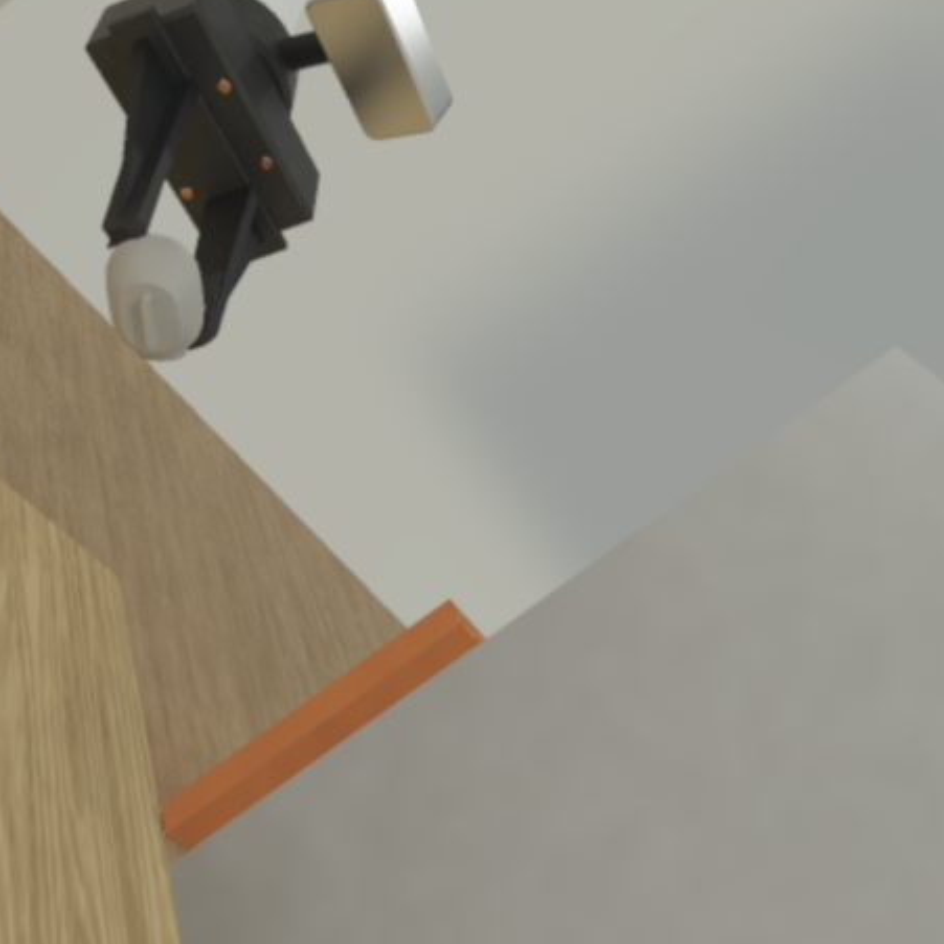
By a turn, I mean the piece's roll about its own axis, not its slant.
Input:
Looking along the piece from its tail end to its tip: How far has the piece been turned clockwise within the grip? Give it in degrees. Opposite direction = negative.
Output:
-26
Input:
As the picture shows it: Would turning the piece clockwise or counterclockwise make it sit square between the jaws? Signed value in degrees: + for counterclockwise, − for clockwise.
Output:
26
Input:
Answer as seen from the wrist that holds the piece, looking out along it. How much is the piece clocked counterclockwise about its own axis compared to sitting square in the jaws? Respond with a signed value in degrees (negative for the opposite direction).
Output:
26
